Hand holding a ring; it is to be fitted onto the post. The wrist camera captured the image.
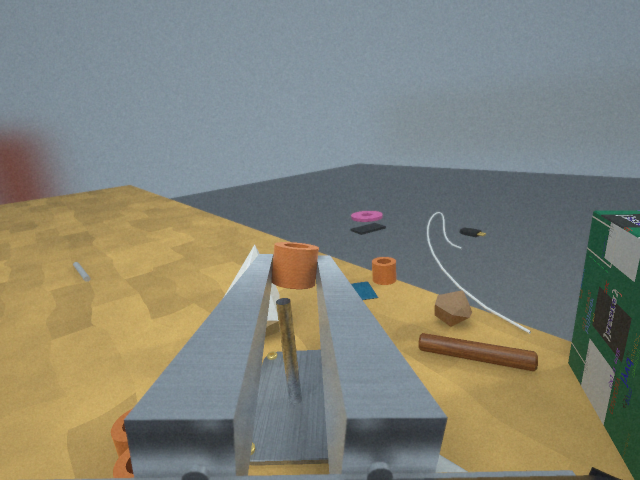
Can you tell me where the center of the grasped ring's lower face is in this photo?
(293, 283)
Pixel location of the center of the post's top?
(283, 301)
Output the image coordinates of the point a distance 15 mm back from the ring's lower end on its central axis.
(296, 253)
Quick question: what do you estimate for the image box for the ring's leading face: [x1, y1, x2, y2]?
[271, 277, 315, 289]
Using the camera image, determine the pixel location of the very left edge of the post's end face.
(275, 302)
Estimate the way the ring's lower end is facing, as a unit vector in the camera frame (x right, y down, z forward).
[-0.10, 0.99, 0.12]
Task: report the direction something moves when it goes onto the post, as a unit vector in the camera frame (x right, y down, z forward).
[0.08, 0.95, 0.31]
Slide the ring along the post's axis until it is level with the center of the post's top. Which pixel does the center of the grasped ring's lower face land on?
(294, 295)
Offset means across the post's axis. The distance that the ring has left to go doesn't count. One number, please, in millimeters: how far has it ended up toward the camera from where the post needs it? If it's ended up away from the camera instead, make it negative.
-4.3 mm
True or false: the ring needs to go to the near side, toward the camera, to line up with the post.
True
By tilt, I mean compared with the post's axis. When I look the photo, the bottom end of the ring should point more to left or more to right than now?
right
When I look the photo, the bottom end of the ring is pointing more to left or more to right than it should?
left
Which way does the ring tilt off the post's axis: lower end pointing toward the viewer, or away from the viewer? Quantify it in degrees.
Toward, 10°
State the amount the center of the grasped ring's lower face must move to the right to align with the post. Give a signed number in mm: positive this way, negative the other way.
-5.8
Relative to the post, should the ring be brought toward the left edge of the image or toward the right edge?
It should be brought toward the left edge.
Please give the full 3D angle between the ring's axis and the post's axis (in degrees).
15°
